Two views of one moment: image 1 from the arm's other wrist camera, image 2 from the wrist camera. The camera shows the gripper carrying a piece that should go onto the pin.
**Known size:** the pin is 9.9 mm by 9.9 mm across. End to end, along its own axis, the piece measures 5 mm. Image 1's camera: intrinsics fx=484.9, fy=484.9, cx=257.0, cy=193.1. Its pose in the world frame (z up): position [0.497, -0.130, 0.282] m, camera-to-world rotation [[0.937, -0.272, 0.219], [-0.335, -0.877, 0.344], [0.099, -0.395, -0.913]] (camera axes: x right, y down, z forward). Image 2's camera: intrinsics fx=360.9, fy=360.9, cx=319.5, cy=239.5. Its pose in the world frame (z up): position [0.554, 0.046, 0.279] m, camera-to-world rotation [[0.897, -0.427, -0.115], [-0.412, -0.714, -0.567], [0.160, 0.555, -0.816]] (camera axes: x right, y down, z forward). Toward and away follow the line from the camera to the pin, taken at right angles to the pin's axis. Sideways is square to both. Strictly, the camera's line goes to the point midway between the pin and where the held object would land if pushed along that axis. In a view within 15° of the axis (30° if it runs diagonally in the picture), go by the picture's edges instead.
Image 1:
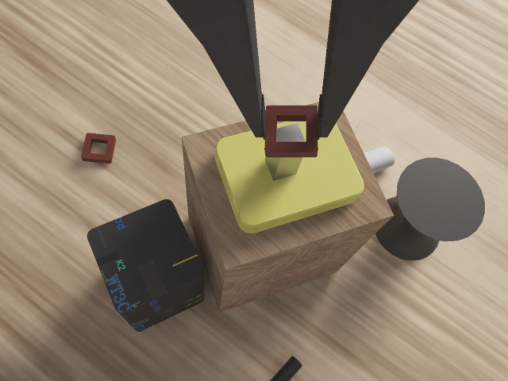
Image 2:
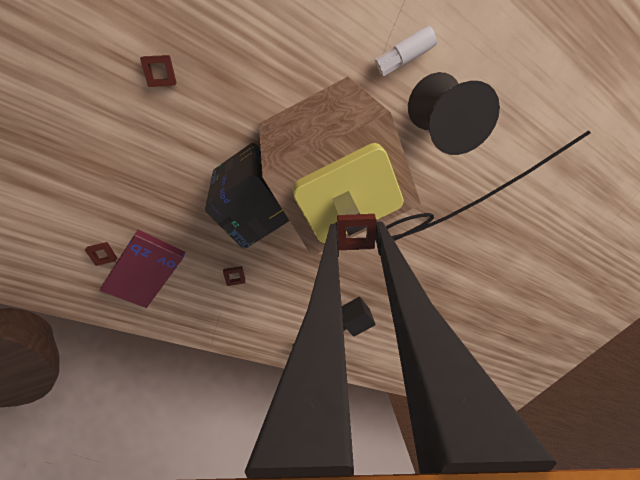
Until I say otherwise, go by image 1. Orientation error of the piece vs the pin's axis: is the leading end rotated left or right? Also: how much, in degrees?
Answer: right, 8°

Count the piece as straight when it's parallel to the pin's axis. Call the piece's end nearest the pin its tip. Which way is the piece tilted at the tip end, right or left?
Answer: Right

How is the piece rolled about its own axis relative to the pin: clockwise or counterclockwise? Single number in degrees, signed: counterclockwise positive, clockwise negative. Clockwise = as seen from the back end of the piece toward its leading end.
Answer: -21

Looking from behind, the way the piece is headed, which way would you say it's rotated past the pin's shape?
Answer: Clockwise.

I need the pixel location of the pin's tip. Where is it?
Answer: (289, 137)

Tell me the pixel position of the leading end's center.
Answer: (291, 134)

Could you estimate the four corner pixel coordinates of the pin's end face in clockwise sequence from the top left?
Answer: (272, 129), (297, 122), (307, 145), (281, 152)

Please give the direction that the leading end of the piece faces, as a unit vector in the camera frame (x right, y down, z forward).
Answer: [0.06, 0.35, 0.93]

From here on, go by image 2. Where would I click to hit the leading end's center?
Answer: (355, 229)

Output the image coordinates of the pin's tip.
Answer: (354, 224)

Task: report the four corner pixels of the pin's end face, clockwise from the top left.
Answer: (341, 221), (359, 212), (366, 227), (348, 236)

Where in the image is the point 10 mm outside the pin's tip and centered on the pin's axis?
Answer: (359, 235)

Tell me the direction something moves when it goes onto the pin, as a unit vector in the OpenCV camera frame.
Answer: [-0.16, -0.56, 0.82]

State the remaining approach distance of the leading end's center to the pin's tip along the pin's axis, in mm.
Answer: 3.5 mm

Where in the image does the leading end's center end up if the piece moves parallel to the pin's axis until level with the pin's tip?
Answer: (354, 225)

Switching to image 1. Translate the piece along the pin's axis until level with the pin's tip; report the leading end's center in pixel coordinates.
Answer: (289, 139)

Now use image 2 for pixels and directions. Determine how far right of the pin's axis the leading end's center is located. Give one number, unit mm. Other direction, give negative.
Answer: -0.3
